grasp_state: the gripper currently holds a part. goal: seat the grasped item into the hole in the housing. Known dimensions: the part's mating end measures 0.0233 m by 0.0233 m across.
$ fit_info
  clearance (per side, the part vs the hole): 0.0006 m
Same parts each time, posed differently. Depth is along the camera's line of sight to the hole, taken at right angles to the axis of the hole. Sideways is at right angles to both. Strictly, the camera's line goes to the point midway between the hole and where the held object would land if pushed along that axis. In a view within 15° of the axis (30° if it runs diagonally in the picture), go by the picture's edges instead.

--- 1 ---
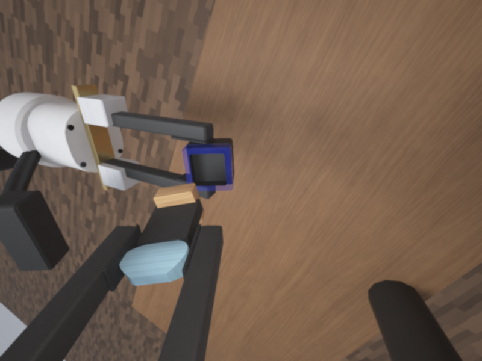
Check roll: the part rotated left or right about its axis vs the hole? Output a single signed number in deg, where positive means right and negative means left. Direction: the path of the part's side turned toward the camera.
-9
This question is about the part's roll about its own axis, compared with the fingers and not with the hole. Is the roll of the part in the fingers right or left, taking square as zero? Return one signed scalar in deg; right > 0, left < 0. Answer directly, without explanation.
-9
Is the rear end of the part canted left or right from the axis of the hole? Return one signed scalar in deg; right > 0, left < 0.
3
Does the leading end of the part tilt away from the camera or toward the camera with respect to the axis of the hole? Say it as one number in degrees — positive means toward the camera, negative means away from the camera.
3
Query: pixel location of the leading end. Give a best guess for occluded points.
[183, 199]
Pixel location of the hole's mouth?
[208, 170]

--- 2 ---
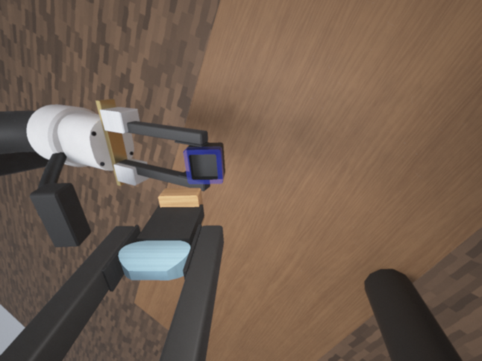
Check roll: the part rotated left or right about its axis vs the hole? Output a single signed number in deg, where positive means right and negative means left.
0
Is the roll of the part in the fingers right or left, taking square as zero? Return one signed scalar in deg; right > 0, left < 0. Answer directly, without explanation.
0
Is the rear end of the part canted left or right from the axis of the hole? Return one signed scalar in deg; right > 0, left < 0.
0
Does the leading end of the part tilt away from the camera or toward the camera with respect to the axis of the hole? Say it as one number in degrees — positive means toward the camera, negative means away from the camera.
0
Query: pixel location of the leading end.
[185, 203]
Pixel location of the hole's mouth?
[203, 167]

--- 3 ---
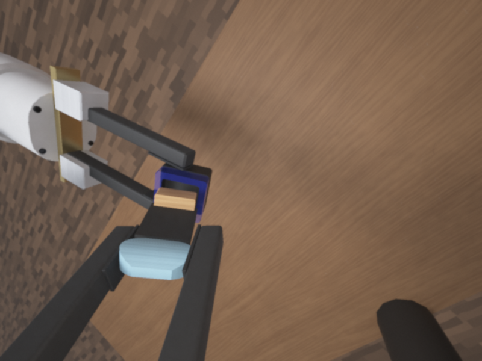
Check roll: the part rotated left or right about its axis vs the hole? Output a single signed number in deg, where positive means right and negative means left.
-1
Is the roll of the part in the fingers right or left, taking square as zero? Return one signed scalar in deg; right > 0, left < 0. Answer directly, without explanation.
14
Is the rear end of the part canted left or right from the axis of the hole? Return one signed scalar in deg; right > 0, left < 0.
5
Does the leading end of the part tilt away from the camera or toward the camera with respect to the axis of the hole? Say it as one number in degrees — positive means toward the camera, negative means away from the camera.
-5
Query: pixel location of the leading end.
[176, 205]
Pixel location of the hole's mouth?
[178, 198]

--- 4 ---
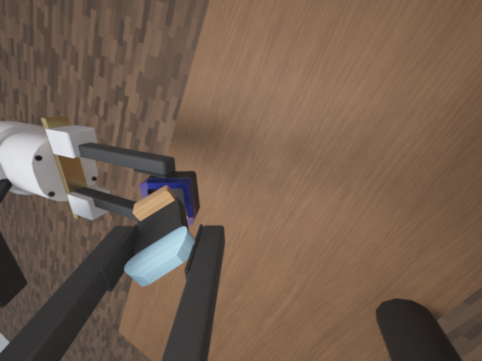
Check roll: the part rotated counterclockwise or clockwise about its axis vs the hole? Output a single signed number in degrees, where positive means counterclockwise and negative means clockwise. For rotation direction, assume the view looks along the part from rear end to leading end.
25
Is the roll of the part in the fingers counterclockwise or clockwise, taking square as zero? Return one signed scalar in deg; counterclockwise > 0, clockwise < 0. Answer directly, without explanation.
25
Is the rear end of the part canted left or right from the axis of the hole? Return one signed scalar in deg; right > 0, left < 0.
16
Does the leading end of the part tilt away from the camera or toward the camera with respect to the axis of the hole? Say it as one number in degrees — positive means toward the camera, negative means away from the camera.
-14
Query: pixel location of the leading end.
[161, 207]
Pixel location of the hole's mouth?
[167, 205]

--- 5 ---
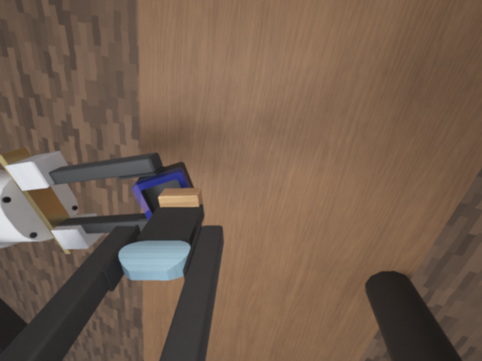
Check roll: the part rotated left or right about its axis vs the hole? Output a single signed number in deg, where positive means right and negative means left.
13
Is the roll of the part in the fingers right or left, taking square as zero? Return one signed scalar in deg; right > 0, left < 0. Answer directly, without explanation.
0
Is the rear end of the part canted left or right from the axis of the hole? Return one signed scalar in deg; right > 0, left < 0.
-10
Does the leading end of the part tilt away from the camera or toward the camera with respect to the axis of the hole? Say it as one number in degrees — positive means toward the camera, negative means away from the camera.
7
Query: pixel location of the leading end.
[185, 203]
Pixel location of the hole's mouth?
[166, 201]

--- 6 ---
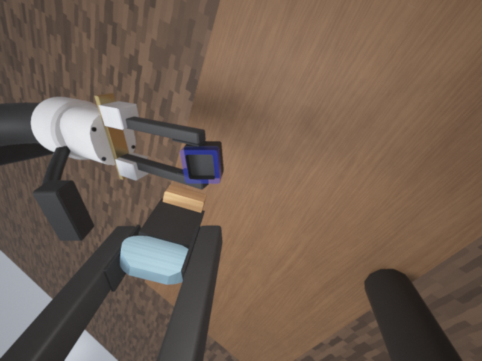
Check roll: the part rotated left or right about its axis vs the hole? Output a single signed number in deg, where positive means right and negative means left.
20
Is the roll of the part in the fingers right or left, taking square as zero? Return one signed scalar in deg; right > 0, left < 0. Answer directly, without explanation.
20
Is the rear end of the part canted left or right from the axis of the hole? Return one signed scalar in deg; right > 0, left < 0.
0
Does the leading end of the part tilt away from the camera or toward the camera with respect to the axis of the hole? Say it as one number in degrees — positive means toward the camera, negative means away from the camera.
-5
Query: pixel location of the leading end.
[185, 203]
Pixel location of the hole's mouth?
[200, 167]

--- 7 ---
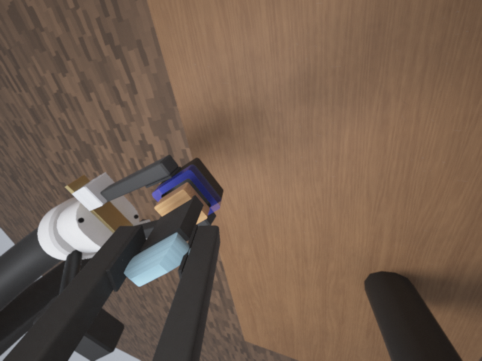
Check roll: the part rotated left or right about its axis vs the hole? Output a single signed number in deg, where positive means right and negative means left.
0
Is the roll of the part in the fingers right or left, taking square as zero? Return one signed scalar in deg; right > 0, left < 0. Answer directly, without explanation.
-32
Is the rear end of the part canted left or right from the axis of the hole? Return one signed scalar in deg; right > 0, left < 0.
0
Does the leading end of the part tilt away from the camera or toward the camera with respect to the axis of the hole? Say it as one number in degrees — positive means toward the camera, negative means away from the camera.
0
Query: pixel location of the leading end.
[185, 203]
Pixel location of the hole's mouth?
[186, 201]

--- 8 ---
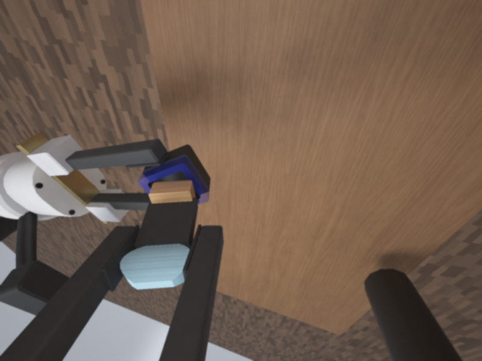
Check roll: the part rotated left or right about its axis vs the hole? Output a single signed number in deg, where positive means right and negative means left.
20
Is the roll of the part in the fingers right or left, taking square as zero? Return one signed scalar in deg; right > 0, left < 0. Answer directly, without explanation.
1
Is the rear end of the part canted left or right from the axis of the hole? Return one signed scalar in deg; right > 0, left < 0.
0
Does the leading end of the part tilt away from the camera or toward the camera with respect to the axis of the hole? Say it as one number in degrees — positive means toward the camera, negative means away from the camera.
0
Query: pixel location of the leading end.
[176, 195]
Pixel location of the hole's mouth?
[174, 191]
